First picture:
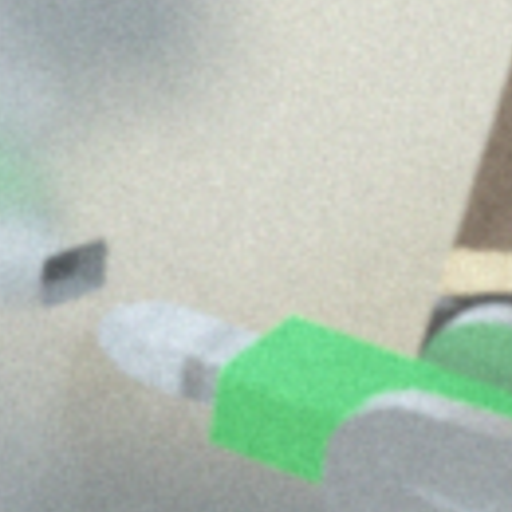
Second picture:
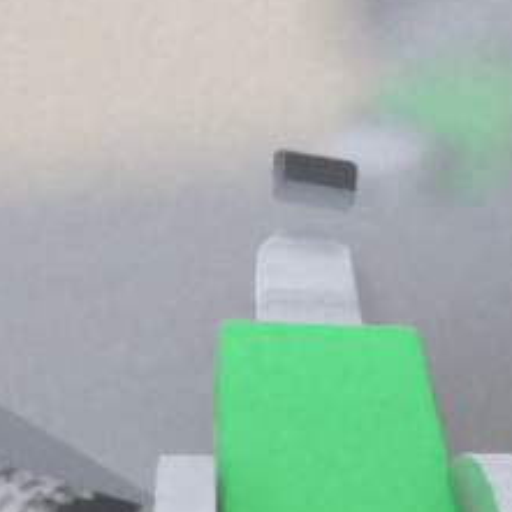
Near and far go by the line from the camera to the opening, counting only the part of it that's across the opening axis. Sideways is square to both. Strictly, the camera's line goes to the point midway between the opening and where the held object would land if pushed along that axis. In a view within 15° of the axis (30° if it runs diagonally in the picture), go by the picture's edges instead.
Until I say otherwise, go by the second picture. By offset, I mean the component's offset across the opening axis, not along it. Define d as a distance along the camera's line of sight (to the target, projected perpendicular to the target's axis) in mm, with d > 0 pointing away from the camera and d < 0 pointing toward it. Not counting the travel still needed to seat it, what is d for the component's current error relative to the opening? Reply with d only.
3

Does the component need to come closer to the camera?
Yes.

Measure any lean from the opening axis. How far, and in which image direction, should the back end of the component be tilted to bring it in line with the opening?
21° to the left

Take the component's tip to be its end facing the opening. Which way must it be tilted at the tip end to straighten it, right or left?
right

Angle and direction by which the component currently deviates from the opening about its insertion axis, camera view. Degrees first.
4° clockwise

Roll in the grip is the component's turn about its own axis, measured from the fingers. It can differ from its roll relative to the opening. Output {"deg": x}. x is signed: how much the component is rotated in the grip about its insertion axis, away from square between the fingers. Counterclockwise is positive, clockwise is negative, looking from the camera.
{"deg": -4}

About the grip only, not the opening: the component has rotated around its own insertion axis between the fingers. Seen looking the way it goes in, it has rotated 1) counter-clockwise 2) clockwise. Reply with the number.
2
